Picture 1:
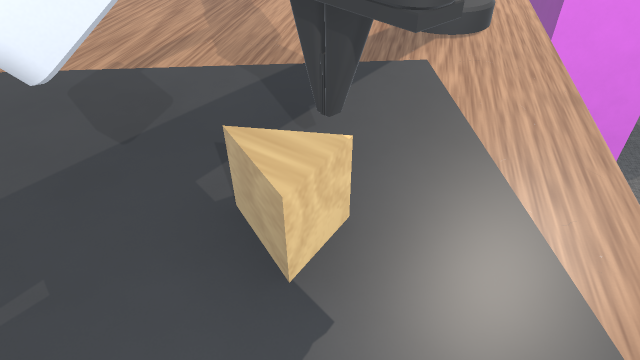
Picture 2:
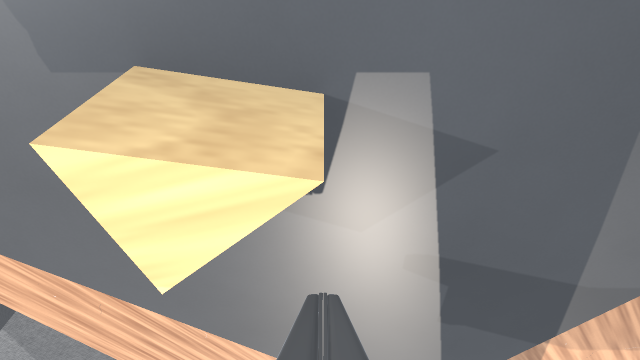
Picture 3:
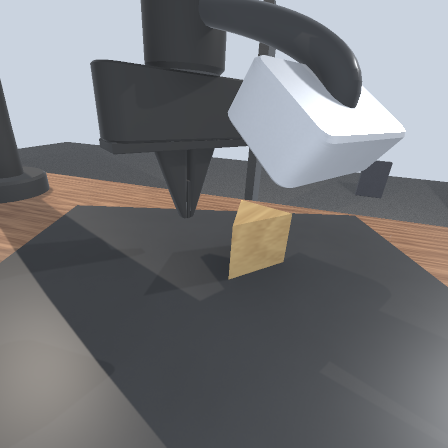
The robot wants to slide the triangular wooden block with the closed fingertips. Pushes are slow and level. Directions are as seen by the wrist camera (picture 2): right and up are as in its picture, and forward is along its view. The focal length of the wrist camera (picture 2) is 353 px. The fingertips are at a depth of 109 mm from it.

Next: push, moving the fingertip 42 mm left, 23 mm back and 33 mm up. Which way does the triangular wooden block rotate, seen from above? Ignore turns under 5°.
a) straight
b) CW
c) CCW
b

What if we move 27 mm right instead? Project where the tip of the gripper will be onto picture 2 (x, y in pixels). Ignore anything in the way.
(408, 300)

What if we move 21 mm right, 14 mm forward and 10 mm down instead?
(382, 315)

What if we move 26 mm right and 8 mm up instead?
(407, 274)

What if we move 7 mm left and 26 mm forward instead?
(303, 278)
